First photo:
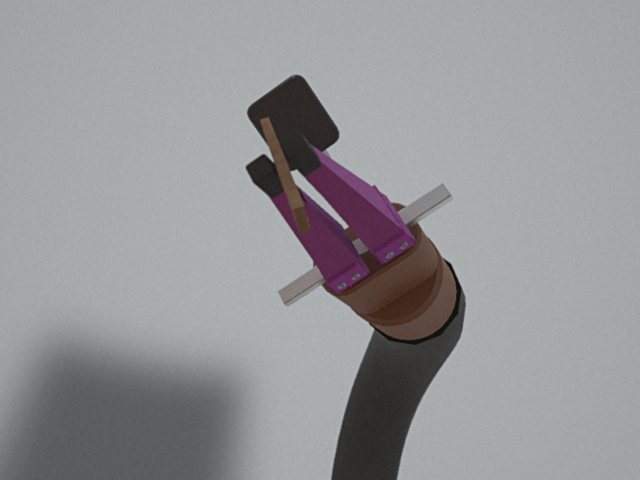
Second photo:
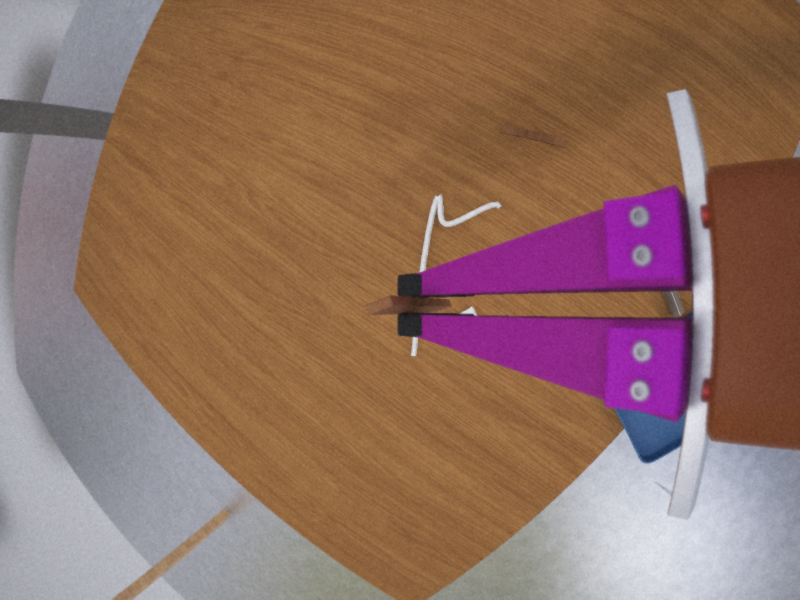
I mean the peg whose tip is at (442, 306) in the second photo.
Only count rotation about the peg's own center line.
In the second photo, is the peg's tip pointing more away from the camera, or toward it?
away
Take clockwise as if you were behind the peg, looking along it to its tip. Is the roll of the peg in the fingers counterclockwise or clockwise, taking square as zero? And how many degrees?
counterclockwise, 19°
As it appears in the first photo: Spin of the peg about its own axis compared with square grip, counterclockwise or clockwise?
clockwise
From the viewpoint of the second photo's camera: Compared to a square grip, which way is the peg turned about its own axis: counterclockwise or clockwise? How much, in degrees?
counterclockwise, 19°
